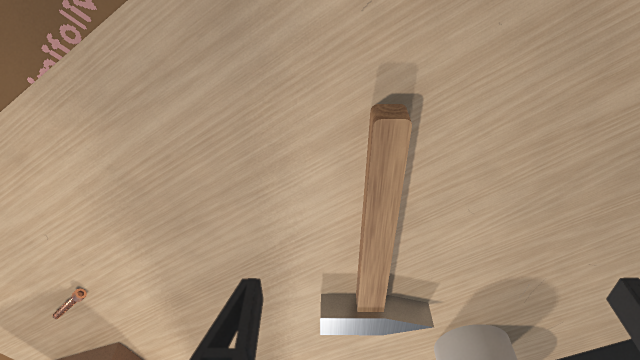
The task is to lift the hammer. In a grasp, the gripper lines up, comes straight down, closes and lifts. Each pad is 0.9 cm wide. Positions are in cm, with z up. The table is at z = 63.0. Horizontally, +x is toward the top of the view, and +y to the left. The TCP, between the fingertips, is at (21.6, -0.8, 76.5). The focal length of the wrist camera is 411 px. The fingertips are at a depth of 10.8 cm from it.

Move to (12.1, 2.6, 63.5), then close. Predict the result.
A finger hits the hammer on the way in.

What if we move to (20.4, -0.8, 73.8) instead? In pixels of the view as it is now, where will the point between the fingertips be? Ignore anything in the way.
(412, 243)

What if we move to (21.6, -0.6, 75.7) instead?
(425, 264)

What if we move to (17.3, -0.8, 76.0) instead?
(410, 355)

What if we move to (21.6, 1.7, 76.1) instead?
(342, 275)
